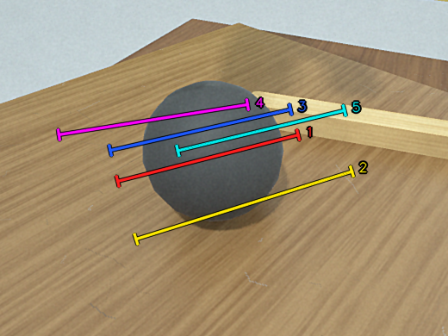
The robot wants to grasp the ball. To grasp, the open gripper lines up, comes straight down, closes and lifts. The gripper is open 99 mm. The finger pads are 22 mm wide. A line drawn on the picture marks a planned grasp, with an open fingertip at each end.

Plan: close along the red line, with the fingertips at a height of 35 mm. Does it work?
Yes.
